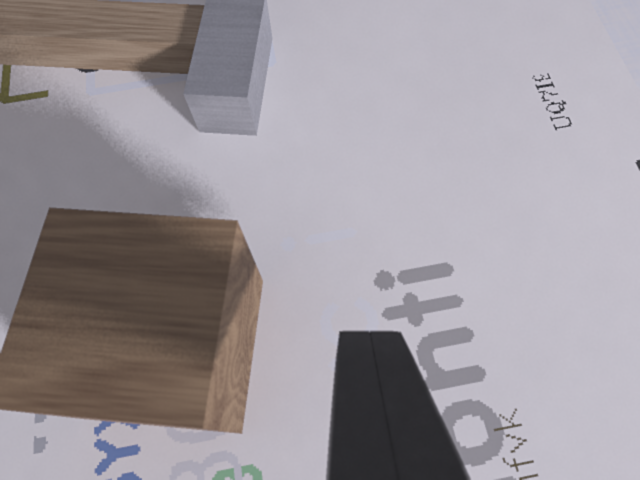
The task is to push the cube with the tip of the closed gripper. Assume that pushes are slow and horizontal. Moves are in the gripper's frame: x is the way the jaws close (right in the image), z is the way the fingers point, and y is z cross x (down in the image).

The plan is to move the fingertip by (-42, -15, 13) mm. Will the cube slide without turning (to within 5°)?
No.

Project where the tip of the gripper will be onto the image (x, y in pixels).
(196, 257)

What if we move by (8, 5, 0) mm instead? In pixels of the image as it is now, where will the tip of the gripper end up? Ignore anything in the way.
(403, 358)
